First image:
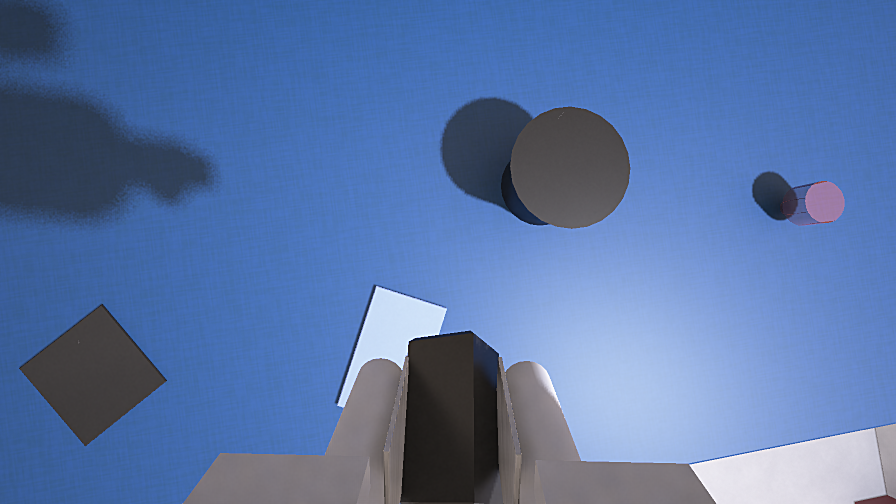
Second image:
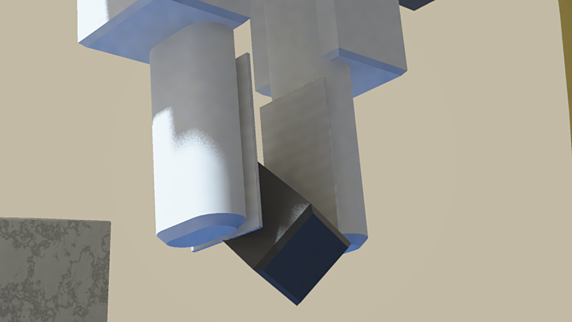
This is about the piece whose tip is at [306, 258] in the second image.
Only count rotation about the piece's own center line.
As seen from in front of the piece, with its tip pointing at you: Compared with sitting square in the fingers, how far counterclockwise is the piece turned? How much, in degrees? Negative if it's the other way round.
-25
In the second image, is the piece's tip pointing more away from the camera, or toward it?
Toward
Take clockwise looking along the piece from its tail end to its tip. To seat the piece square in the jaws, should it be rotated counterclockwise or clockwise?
Clockwise
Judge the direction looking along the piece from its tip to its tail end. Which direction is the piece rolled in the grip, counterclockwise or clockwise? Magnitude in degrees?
Clockwise, 25°
